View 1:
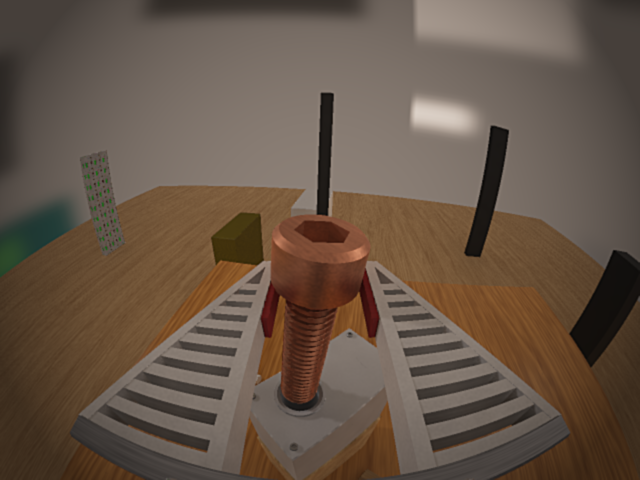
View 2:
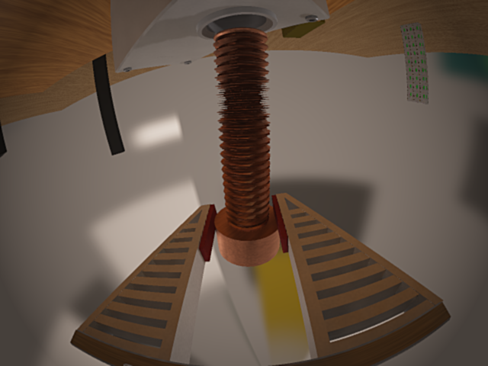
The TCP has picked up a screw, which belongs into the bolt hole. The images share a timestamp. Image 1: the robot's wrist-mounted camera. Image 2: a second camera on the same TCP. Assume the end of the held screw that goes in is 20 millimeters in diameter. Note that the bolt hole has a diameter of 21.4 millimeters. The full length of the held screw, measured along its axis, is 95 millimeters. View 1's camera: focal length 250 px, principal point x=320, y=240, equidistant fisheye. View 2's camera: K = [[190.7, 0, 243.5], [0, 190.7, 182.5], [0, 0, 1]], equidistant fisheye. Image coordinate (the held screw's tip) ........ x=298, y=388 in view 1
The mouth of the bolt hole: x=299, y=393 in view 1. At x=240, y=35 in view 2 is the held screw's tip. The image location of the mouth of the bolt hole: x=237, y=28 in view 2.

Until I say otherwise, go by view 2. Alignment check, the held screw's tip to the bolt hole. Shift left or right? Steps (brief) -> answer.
Tip at x=240, y=35, bolt hole at x=237, y=28
Gap along the axis ≈ 2.7 mm
Pushed straight in, it lands at x=239, y=29
Its miss has a component of 1.7 px right
Scale that way ≈ 2.81 px/mm
Offset = 1.7 / 2.81 = 0.6 mm
So: Left

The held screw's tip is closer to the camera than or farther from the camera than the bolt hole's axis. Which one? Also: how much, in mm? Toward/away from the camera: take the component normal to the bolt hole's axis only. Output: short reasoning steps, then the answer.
View 2: tip at x=240, y=35, bolt hole at x=237, y=28
View 1: tip at x=298, y=388, bolt hole at x=299, y=393
Let g be the gap along the axis, d the offset away from view 2's camera, and s the offset to the right in view 2
s ≈ 0.6 mm
In view 2 it looks 3.0 mm out along the axis: 0.93 g + 0.35 d = 3.0
In view 1 it looks 2.5 mm out along the axis: 0.48 g + 0.87 d + 0.06 s = 2.5
Solving: g = 2.7 mm, d = 1.3 mm
So: Farther, 1.3 mm

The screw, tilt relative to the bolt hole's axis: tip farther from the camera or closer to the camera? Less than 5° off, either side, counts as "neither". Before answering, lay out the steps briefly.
If it were straight, the screw would be seen about 72° from end-on
It's seen about 71° from end-on
Its rear end leans 72 - 71 = 1° closer to the camera, so its tip points farther from the camera
So: neither
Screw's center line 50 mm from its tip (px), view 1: x=307, y=330
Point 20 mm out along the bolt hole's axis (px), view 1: x=298, y=374
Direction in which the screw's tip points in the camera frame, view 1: [-0.13, 0.89, 0.44]
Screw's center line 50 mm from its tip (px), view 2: x=245, y=163
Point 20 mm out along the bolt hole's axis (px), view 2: x=245, y=78
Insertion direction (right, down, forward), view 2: [-0.14, -0.89, -0.43]
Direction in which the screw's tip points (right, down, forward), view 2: [-0.04, -0.90, -0.43]
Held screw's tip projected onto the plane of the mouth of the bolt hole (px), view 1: x=298, y=391

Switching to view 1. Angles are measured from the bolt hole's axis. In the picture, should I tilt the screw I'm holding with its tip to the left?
No

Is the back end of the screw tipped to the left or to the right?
right

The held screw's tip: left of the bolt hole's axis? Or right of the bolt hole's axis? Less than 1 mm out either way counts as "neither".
neither

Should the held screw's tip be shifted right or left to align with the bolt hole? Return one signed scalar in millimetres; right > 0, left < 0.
0.5
